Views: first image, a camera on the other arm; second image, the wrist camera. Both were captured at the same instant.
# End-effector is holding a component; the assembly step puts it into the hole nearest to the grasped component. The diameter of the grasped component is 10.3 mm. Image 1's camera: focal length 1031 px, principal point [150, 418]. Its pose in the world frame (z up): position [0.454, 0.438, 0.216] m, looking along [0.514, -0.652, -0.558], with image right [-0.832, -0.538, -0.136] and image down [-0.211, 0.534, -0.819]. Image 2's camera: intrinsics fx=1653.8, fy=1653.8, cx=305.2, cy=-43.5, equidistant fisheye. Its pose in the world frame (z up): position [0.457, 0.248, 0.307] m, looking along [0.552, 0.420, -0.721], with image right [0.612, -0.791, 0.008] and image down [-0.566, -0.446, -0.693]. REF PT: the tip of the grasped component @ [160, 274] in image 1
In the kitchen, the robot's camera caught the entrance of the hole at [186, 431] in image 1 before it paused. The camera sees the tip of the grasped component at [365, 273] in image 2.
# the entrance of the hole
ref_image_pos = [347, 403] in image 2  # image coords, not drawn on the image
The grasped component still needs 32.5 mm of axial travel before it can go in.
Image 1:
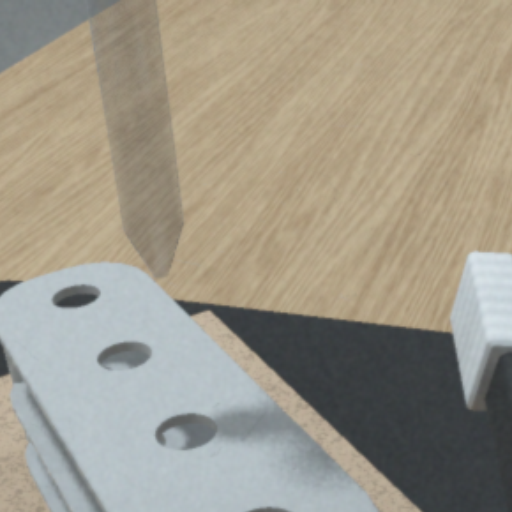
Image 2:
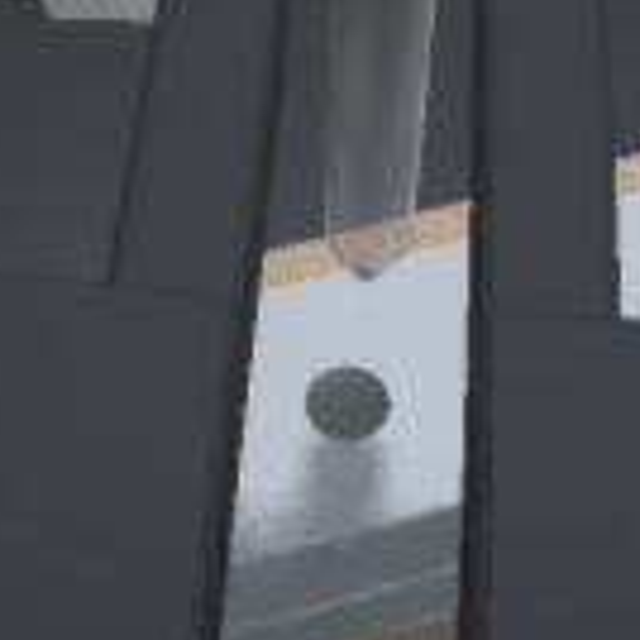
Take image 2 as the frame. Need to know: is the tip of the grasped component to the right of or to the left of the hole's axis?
Right

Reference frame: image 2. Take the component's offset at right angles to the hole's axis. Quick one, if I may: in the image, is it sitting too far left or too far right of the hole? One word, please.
right

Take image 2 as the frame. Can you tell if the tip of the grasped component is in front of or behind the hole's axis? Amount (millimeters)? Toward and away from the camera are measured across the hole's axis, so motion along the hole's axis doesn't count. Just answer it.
Behind, 0.5 mm

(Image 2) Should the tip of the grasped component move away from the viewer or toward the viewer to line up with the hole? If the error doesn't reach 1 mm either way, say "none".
none

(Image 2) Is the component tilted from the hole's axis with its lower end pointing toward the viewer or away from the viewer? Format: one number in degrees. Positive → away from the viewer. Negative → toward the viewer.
0
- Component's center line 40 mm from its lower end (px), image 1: [126, 37]
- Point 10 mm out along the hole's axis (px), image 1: [179, 387]
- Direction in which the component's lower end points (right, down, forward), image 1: [0.14, 0.82, 0.56]
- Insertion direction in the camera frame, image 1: [0.14, 0.82, 0.56]
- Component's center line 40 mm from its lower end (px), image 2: [379, 61]
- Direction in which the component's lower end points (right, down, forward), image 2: [-0.01, 0.69, 0.72]
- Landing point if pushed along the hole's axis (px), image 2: [356, 400]
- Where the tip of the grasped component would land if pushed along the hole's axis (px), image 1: [183, 428]

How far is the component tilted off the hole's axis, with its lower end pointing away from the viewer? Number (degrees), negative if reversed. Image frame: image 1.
0
